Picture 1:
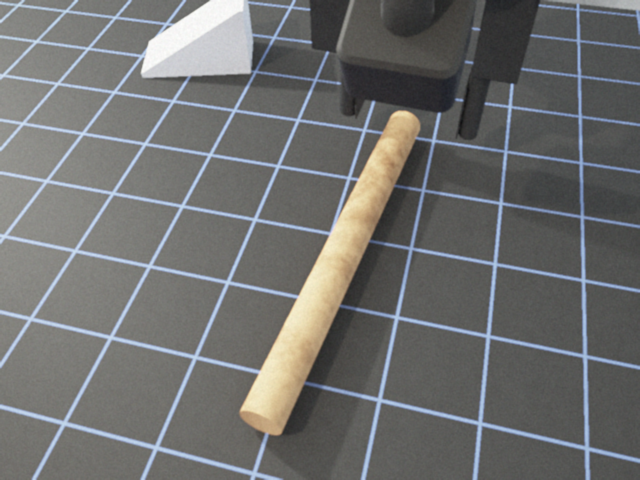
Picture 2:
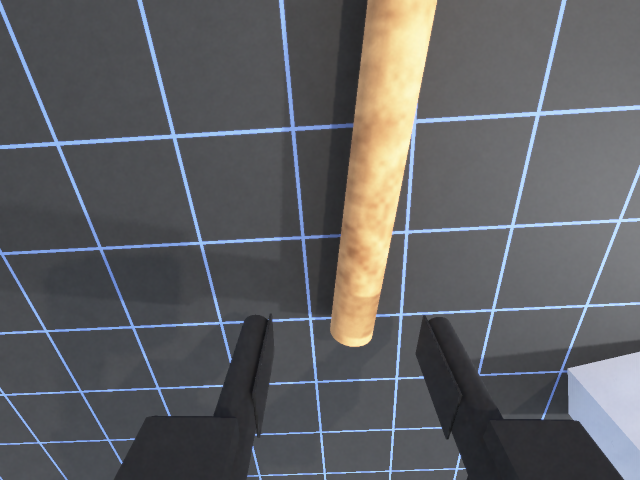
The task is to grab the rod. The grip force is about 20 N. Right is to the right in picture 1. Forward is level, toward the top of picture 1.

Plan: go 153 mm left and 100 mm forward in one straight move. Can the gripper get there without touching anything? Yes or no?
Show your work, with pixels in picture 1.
Path of the gripper's tip: [408, 118] to [139, 16]
Height above the table: 21 mm to 21 mm
After 94 mm, a finger hits the wedge at [209, 29].
Answer: No
